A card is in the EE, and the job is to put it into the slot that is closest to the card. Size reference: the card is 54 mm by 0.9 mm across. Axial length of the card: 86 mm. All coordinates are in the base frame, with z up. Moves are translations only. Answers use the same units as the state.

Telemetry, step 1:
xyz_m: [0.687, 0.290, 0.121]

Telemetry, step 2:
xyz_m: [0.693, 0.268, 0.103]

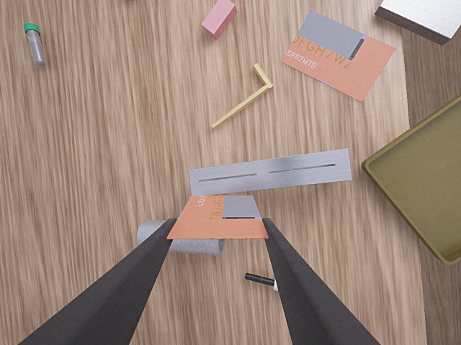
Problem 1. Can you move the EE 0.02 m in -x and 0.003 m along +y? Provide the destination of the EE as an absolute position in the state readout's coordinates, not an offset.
[0.673, 0.271, 0.103]
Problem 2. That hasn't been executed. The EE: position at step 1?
[0.687, 0.290, 0.121]
